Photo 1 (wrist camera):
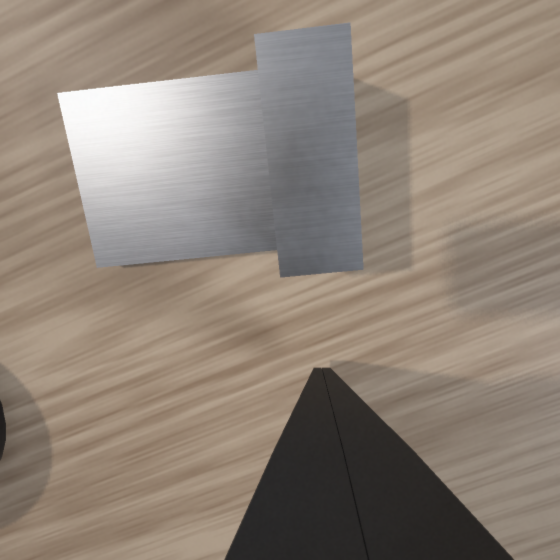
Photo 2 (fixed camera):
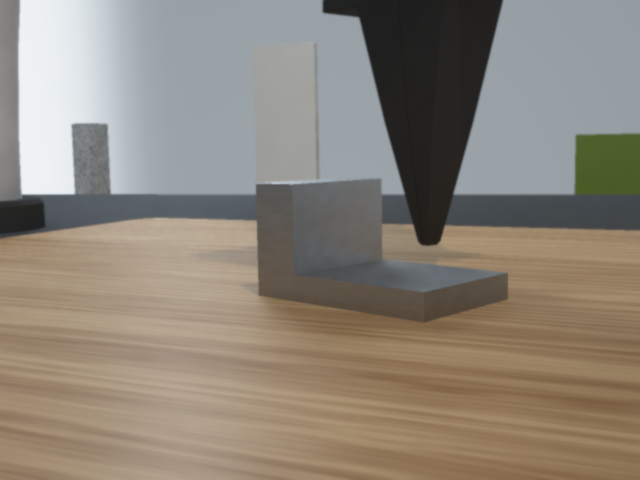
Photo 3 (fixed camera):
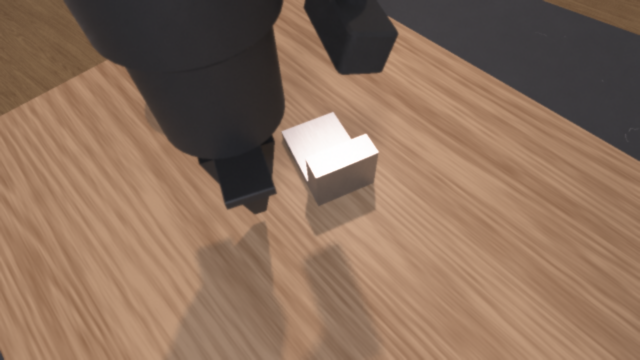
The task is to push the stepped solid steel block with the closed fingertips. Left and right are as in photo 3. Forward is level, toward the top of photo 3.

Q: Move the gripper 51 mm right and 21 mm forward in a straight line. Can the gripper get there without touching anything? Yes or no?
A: No
